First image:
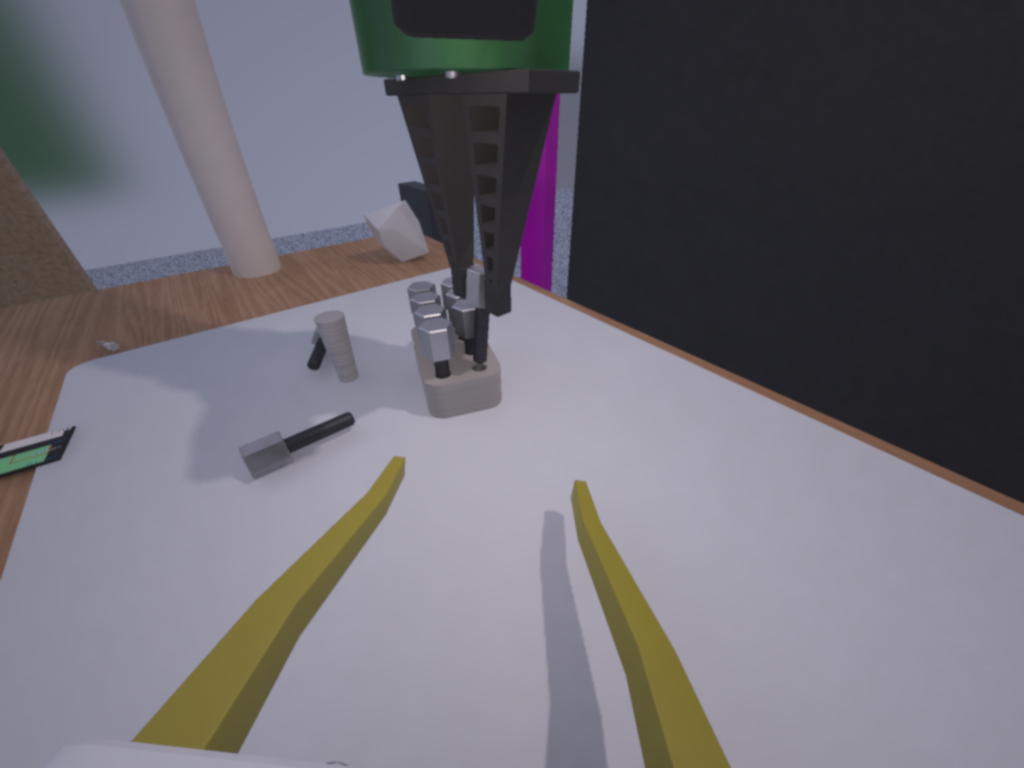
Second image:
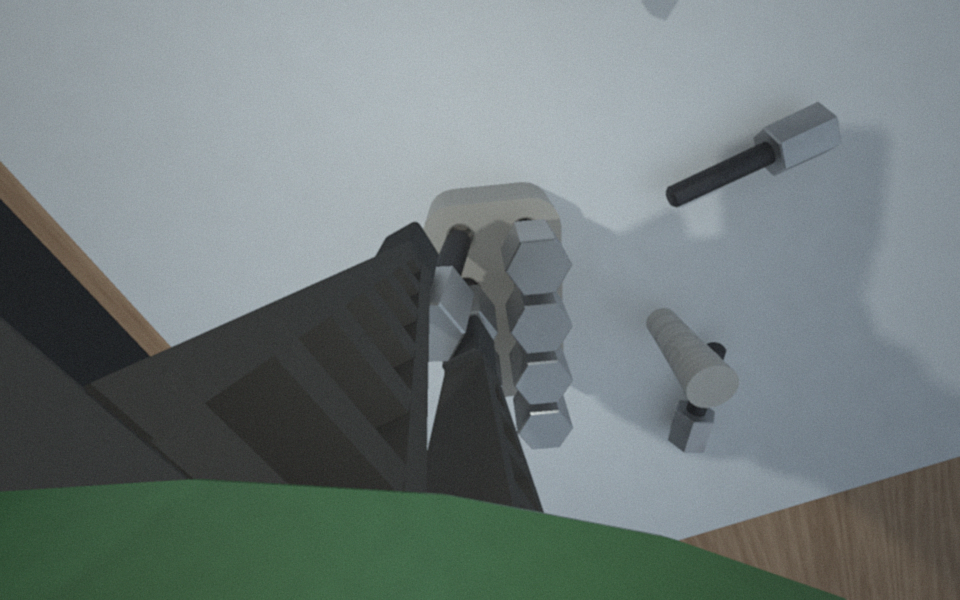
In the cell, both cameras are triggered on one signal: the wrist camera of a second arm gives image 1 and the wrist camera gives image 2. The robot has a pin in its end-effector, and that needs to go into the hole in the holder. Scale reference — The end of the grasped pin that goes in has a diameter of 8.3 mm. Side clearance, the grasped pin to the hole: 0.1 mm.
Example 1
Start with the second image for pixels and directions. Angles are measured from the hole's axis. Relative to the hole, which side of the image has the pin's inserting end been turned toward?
Right
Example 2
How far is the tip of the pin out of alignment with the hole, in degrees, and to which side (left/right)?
7 degrees, right
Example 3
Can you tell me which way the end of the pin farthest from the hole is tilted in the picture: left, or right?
Left
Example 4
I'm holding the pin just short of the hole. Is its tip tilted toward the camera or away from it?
Toward the camera.
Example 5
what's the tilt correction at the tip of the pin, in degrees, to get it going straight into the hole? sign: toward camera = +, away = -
-4°
